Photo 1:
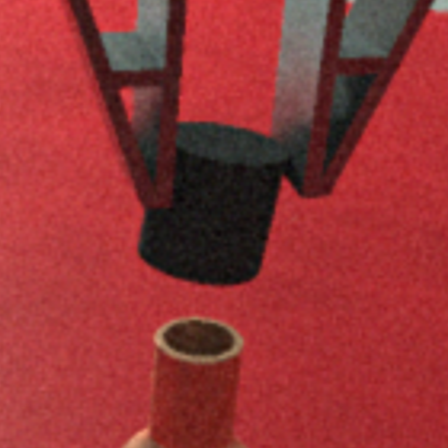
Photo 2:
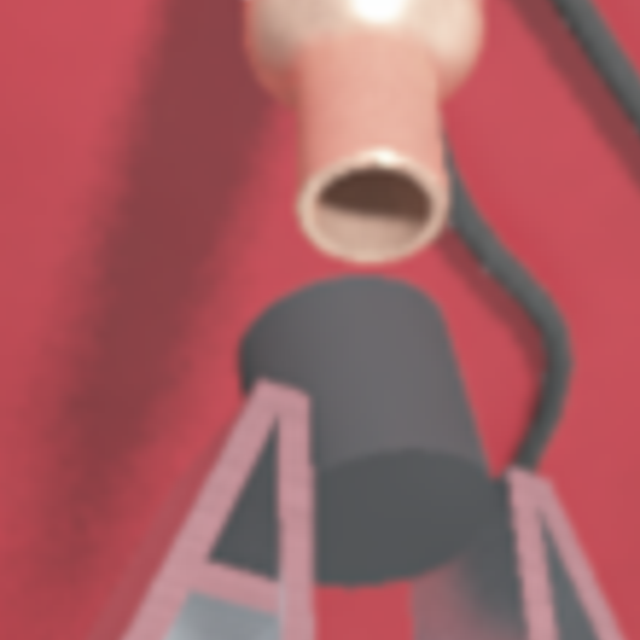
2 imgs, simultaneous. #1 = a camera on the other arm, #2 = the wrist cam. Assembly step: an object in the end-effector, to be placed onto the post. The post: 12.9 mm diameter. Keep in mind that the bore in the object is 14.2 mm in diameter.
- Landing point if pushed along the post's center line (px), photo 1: (190, 348)
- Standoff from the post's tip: 1.43 cm
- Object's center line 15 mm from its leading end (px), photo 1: (220, 158)
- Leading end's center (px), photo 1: (197, 260)
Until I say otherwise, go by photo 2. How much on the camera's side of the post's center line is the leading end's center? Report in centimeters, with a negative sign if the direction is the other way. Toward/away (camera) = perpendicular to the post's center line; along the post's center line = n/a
-0.10
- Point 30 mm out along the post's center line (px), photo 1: (216, 148)
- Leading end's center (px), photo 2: (342, 345)
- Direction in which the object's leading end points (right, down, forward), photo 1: [-0.12, 0.87, 0.47]
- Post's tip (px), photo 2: (372, 211)
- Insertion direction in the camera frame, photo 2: [-0.05, -0.70, 0.71]
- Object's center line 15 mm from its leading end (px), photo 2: (377, 496)
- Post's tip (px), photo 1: (199, 338)
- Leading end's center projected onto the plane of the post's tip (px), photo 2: (338, 220)
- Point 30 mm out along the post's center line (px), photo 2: (387, 494)
